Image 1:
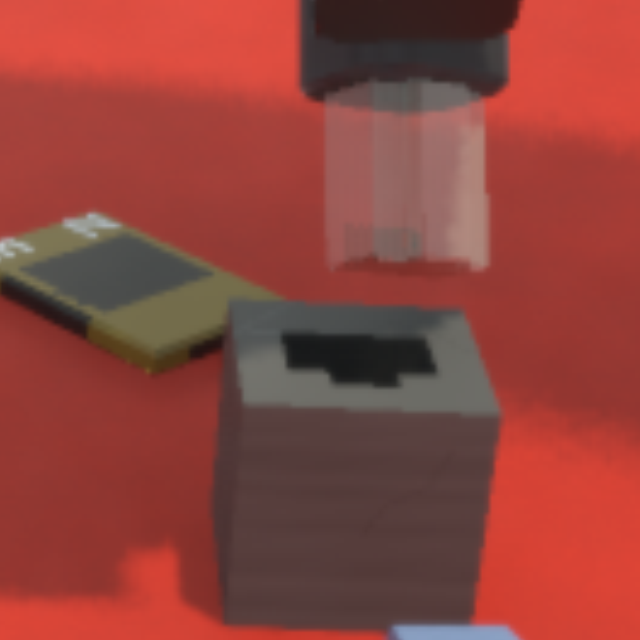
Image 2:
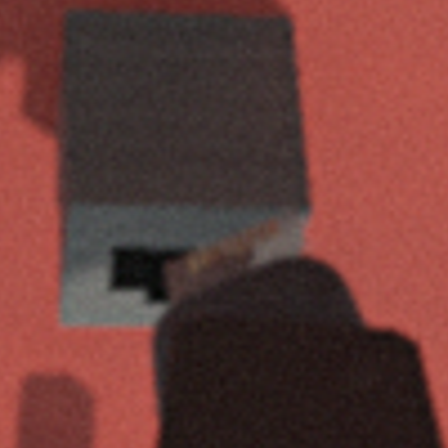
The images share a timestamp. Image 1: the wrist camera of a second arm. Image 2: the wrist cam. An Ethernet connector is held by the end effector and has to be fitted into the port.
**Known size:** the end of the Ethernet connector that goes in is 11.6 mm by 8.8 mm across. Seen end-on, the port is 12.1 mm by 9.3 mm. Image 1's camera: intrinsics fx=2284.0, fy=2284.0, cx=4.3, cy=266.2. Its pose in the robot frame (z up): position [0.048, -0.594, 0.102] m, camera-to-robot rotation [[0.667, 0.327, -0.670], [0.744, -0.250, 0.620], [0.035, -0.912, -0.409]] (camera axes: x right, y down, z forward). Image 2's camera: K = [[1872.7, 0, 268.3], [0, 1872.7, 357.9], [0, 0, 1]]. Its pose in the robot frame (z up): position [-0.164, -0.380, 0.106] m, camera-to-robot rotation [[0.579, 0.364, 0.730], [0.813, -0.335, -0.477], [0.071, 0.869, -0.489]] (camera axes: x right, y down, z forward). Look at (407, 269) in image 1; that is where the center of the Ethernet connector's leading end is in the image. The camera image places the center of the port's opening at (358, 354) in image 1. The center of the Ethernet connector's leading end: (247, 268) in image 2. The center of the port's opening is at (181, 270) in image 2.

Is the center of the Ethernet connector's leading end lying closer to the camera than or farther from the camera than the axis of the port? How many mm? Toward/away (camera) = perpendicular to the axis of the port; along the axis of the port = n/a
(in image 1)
8.1 mm farther
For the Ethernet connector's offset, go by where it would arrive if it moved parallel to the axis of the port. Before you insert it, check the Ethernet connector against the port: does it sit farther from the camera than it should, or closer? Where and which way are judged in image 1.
Farther
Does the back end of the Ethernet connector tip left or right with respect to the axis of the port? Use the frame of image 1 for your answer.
Left
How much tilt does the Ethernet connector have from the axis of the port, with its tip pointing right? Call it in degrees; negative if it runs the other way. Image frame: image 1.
7
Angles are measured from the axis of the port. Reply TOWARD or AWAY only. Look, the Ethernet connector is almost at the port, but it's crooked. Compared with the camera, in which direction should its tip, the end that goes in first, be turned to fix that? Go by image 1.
AWAY
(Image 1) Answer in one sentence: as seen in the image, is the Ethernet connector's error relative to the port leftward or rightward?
Its error is rightward.
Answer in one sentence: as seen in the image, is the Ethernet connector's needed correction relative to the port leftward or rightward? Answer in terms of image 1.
Its needed correction is leftward.
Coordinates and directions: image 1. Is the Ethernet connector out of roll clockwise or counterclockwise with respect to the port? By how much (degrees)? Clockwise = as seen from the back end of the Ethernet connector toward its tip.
28 degrees counterclockwise
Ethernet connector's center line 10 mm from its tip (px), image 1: (404, 151)
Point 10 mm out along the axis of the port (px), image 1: (370, 240)
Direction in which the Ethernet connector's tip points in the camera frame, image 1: [-0.01, 0.99, -0.15]
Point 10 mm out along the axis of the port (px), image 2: (186, 372)
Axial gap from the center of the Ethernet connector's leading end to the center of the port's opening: 4.4 mm
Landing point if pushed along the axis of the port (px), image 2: (243, 223)
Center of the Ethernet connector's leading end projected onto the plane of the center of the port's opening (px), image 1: (401, 316)
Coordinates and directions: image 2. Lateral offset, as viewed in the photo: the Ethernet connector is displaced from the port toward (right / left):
Right
